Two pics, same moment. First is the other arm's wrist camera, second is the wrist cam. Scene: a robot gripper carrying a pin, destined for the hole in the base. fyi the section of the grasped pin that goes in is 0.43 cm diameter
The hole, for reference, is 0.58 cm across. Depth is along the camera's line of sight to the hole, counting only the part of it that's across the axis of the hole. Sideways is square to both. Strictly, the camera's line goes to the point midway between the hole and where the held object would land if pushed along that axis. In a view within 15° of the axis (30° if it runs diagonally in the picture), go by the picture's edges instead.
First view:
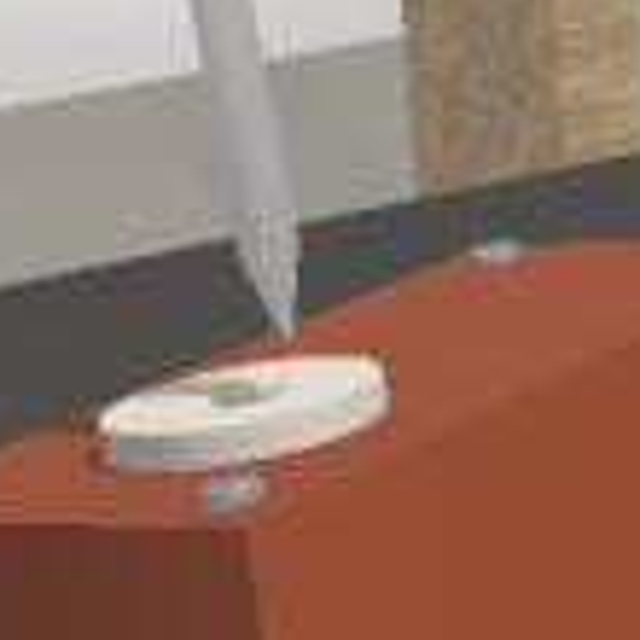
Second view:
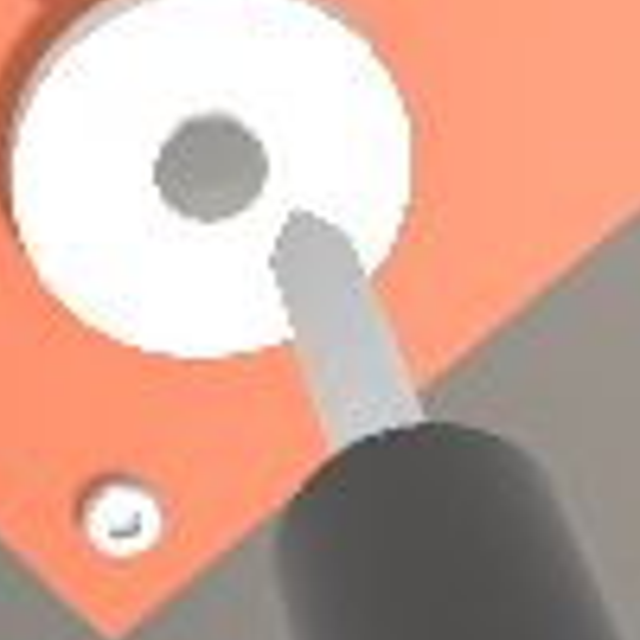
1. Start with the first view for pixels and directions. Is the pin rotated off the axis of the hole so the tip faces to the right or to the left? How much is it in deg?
right, 3°

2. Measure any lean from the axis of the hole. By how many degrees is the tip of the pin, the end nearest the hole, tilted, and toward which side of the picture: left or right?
3° to the right

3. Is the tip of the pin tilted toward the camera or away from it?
toward
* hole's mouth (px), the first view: (241, 394)
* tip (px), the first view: (287, 339)
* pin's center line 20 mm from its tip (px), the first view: (232, 62)
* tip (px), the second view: (296, 212)
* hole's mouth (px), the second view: (212, 175)
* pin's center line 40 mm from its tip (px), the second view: (427, 571)
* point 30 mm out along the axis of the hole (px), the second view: (315, 458)
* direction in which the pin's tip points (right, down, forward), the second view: [-0.04, -0.30, 0.95]
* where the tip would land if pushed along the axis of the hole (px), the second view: (285, 184)
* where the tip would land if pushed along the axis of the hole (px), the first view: (293, 385)
